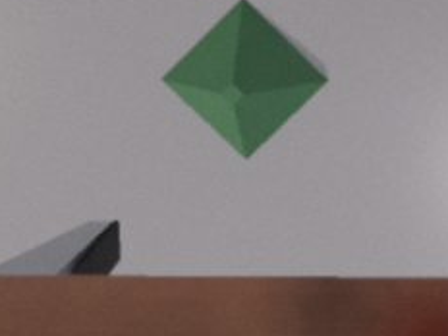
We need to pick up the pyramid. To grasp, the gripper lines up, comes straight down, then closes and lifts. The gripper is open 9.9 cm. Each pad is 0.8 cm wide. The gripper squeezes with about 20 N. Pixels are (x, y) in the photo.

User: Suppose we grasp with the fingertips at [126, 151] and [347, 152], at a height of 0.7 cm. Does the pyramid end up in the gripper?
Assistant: No.
